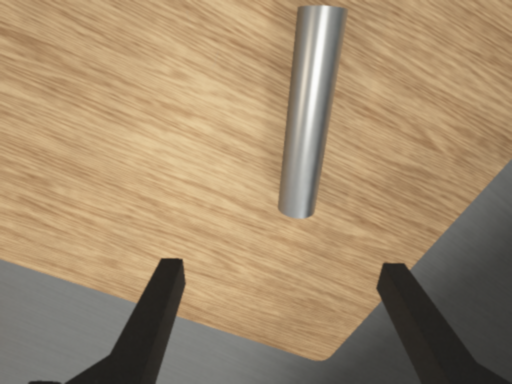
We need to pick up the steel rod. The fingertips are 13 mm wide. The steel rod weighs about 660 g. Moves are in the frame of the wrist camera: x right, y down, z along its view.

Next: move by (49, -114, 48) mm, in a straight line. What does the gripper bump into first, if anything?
Nothing
